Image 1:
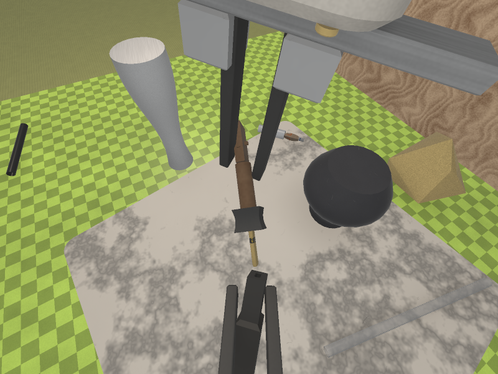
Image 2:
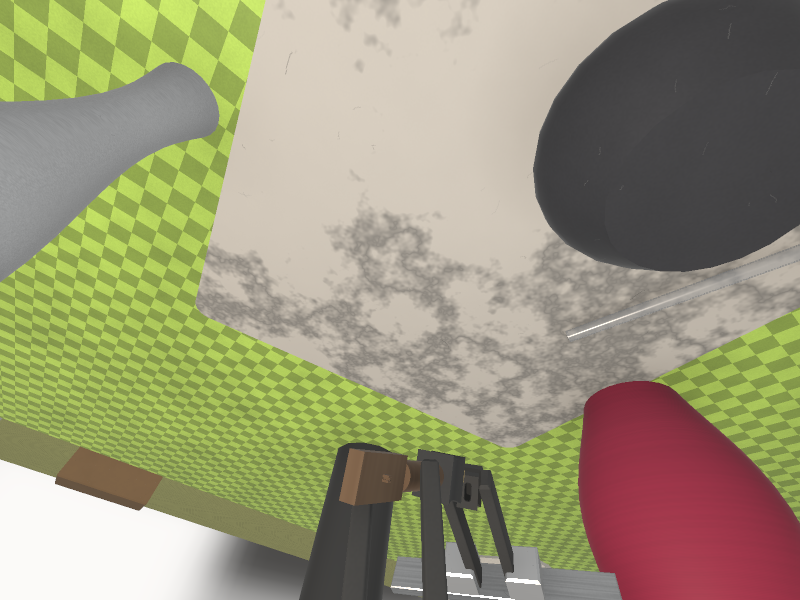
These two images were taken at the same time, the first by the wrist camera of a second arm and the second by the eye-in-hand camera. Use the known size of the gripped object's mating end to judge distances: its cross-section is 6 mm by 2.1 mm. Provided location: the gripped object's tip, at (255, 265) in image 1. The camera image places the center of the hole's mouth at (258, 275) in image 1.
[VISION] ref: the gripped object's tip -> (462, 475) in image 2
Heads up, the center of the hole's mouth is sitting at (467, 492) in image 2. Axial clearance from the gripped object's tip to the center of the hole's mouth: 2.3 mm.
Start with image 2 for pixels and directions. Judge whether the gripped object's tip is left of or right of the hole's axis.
left
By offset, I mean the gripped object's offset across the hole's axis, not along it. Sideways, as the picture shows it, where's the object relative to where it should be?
Too far left
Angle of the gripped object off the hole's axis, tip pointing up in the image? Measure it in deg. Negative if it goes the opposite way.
-4
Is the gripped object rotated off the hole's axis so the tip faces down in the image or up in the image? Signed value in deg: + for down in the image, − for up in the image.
4
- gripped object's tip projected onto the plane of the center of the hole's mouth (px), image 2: (462, 475)
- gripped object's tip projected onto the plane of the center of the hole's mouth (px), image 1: (254, 270)
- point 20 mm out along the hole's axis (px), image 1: (265, 231)
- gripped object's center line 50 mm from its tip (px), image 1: (243, 166)
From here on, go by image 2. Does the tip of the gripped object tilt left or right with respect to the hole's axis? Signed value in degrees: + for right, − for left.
18
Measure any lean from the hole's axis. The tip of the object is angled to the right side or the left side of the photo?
It is angled to the right side.
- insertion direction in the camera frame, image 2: [0.21, 0.36, 0.91]
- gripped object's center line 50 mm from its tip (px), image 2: (399, 475)
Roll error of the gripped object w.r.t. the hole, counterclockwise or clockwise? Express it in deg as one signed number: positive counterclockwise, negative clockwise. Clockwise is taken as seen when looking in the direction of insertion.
-2
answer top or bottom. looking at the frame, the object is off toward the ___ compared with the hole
top
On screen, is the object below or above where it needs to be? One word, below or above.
above
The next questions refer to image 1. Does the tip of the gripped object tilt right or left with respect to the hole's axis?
right
